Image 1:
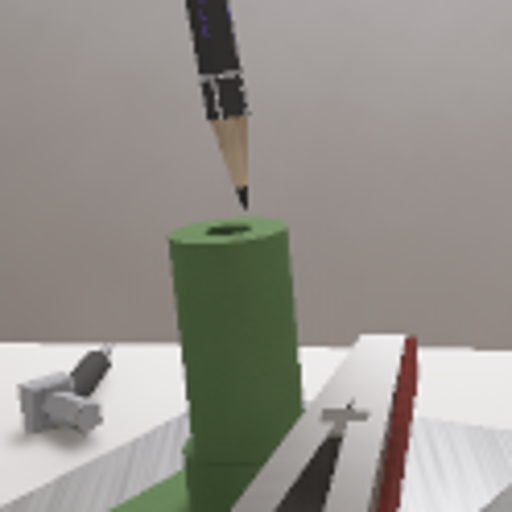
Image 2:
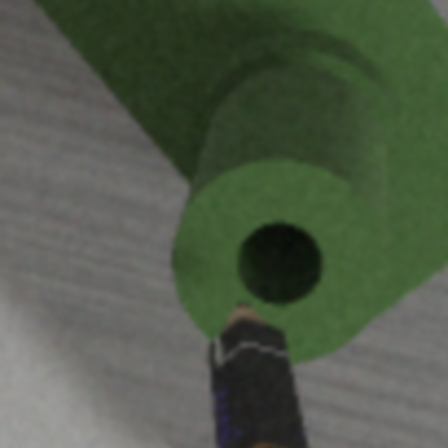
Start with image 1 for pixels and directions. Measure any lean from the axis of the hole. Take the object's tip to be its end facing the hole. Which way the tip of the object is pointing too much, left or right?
It points too much to the right.
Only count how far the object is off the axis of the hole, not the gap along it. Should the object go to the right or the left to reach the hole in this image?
The left
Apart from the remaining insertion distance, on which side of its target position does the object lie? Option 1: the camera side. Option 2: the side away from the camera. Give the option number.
1
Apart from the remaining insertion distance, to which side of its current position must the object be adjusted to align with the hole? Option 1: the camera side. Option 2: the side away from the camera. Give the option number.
2
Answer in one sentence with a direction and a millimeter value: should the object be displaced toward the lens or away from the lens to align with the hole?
It should be displaced 3.0 mm away from the lens.
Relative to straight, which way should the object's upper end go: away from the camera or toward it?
Its upper end should go toward the camera.
